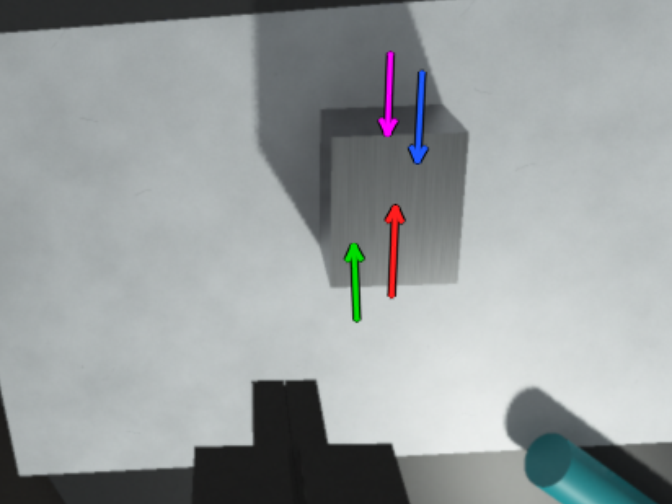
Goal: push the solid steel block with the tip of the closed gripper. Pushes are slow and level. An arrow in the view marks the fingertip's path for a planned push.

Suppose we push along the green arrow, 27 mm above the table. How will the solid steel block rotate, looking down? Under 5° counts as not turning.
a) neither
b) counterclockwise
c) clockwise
c
